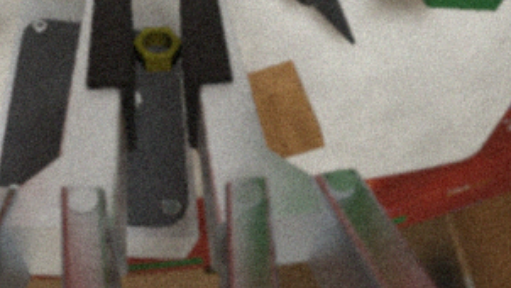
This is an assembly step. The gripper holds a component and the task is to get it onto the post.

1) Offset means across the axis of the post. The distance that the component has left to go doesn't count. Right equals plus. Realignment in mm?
-4.0 mm
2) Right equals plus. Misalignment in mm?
4.0 mm
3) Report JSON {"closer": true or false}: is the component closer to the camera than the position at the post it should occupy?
{"closer": true}
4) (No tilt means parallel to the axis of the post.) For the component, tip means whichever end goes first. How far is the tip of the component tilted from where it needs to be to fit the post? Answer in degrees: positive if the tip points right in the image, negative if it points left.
+11°
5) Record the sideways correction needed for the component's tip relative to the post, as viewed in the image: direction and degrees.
Left, 11°
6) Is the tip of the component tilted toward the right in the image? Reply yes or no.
yes
